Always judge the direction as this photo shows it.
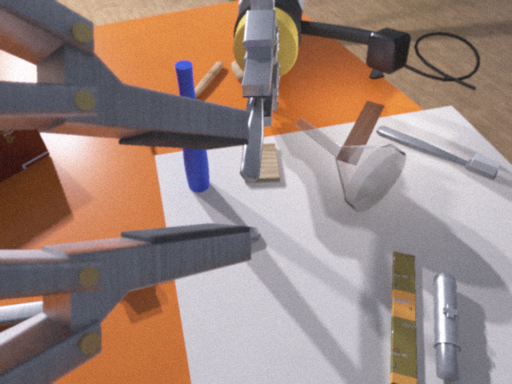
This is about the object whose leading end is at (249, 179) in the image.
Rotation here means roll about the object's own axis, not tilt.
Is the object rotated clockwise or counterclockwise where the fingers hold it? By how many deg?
22° clockwise
